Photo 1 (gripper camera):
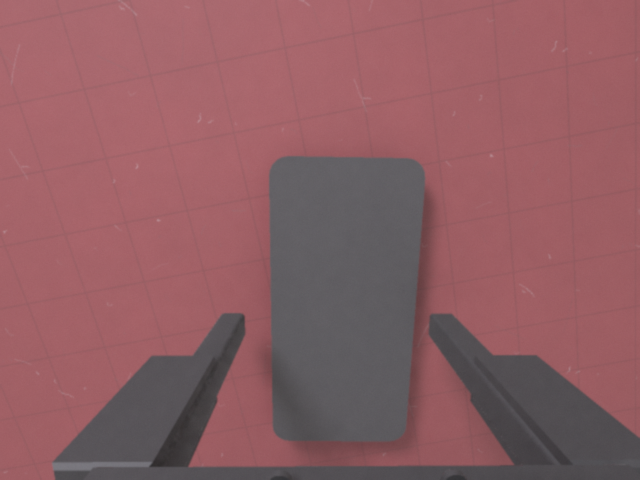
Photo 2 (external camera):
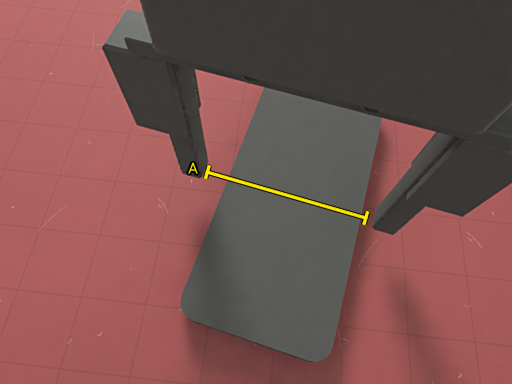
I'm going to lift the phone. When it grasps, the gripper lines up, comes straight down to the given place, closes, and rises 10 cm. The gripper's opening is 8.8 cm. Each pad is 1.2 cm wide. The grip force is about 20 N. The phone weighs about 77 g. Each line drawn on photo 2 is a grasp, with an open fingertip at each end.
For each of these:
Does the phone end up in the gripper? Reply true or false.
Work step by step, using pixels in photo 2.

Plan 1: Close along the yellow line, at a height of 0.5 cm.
Open fingertips: [207, 172] and [365, 218]
Way in: clear.
The fingers overlap it by 0.4 cm from their tips.
Width at the pads: 7.1 cm
Once gripped, the pads press on it head-on.
Weight: about 77 g
Center of mass: [293, 197], 0.1 cm horizontally from the middle of where it's gripped
The pads can hold that.
Answer: true
